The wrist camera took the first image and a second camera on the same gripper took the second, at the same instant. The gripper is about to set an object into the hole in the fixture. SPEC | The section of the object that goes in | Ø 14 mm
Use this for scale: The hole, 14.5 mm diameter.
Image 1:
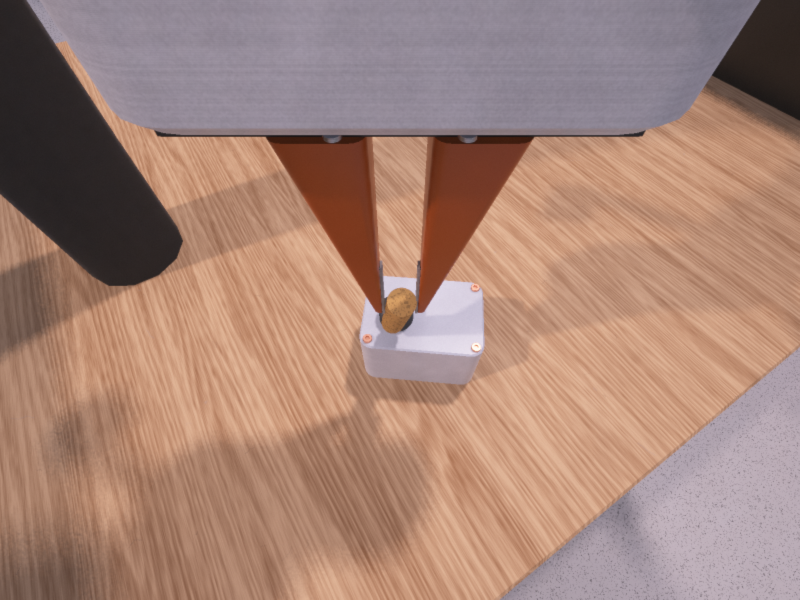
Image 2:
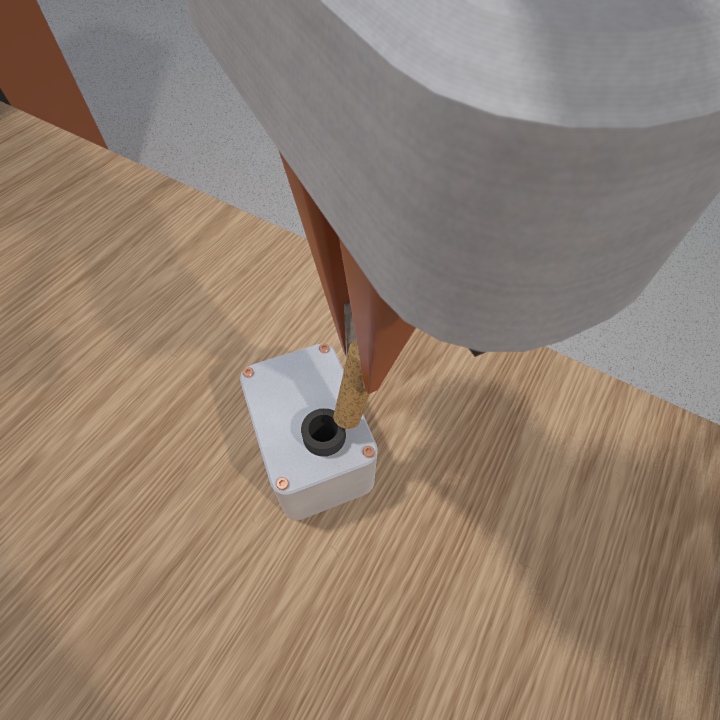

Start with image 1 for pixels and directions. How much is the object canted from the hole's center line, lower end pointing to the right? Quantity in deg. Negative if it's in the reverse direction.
-6.3

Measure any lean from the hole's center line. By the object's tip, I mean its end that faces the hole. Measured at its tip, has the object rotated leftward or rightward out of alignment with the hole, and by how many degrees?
Leftward, 6.3°

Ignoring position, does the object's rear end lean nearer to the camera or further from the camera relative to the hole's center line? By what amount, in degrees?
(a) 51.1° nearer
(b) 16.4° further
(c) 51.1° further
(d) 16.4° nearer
d

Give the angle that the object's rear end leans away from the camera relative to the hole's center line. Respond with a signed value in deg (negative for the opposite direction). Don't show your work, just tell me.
-16.4

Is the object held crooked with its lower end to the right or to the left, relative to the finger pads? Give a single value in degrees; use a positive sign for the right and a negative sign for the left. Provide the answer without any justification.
-6.8

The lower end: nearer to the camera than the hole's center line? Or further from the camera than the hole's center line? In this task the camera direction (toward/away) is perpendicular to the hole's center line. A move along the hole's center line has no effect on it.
nearer

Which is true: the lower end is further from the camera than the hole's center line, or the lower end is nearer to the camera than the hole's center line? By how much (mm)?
12 mm nearer
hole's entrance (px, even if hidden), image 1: (396, 309)
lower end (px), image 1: (392, 322)
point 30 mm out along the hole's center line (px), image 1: (395, 281)
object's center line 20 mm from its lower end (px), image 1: (396, 314)
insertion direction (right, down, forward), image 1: [0.00, 0.54, 0.84]
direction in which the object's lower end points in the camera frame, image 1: [-0.12, 0.28, 0.95]
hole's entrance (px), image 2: (323, 428)
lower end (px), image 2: (346, 418)
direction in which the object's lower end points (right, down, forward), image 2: [-0.20, 0.71, 0.67]
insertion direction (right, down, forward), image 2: [-0.01, 0.55, 0.84]
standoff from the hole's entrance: 4 mm
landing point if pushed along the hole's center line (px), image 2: (346, 421)
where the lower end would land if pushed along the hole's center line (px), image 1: (392, 325)
